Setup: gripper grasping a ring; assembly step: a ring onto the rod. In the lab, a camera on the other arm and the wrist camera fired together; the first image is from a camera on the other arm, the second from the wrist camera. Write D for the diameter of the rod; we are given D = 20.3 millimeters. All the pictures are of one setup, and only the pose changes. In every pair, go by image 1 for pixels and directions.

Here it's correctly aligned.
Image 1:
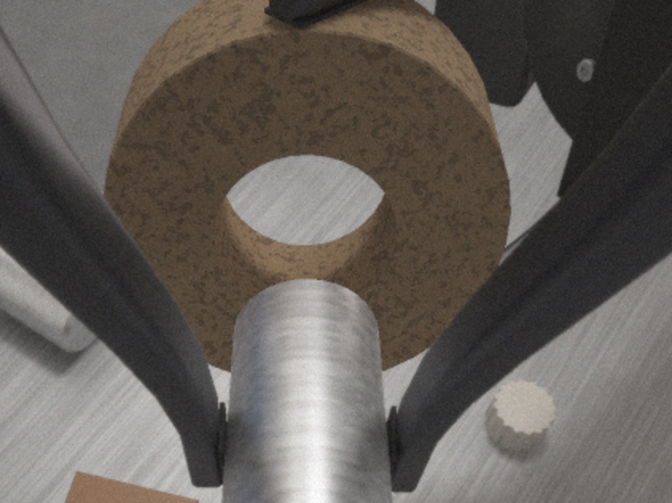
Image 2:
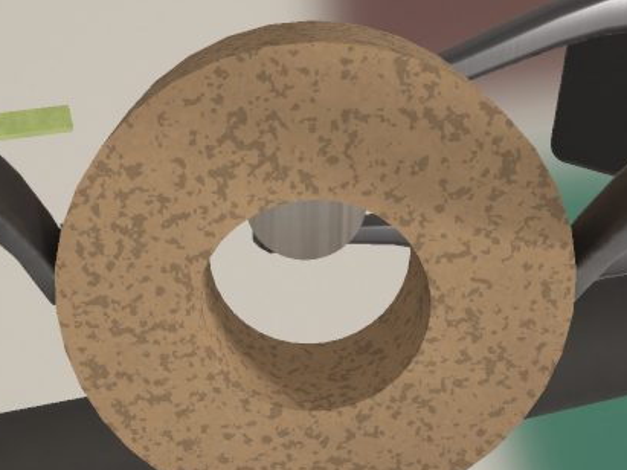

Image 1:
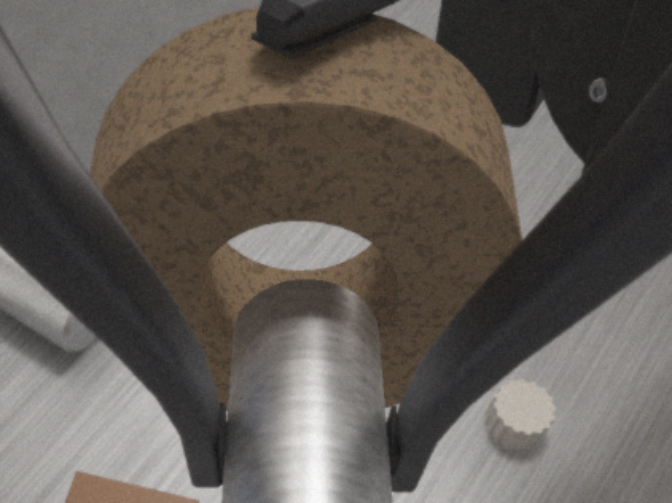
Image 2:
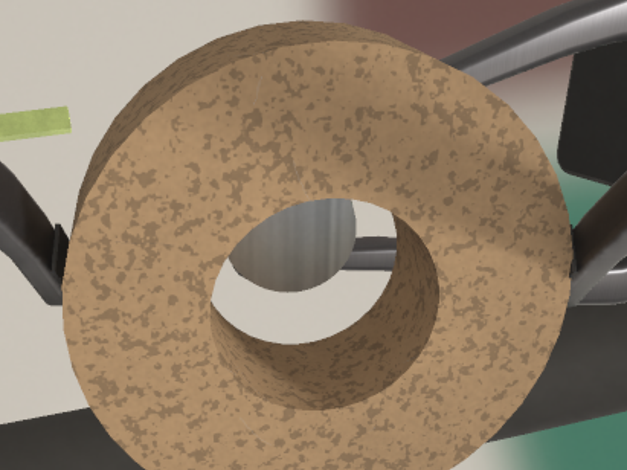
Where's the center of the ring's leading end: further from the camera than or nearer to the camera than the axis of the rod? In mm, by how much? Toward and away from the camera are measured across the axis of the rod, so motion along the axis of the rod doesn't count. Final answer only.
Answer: 1.6 mm nearer
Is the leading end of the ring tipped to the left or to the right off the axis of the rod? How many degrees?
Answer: 0.5 deg left
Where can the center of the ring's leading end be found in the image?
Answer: [298, 297]
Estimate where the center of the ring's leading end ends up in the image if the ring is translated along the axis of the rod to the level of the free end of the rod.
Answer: [298, 329]

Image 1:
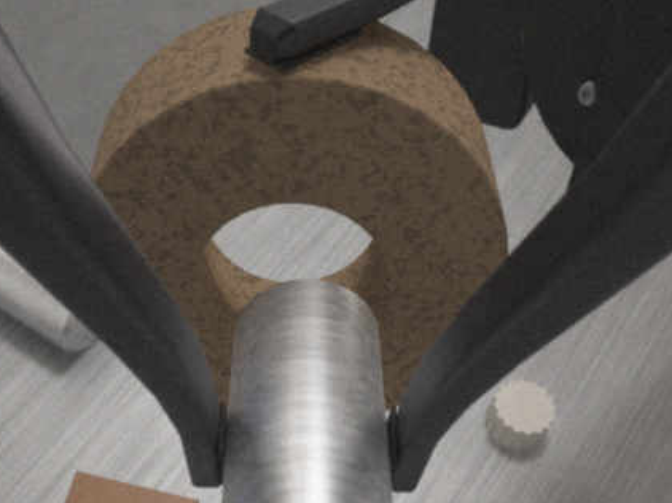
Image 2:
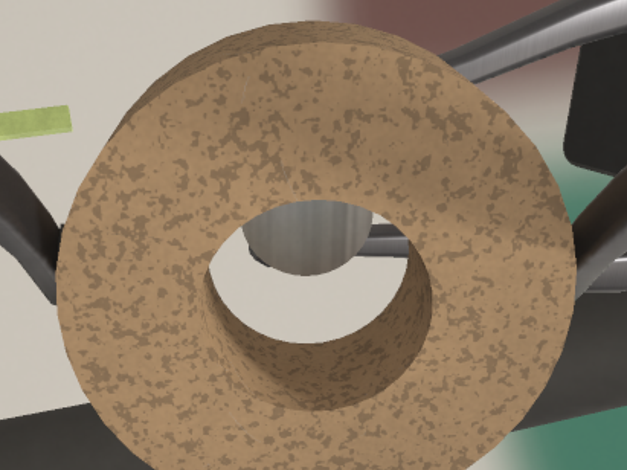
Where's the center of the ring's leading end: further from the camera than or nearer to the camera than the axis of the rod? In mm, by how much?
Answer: 0.1 mm nearer
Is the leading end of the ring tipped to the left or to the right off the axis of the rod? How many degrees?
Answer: 0.0 deg
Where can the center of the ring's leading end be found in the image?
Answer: [291, 287]
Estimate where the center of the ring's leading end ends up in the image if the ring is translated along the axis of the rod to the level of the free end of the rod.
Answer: [291, 338]
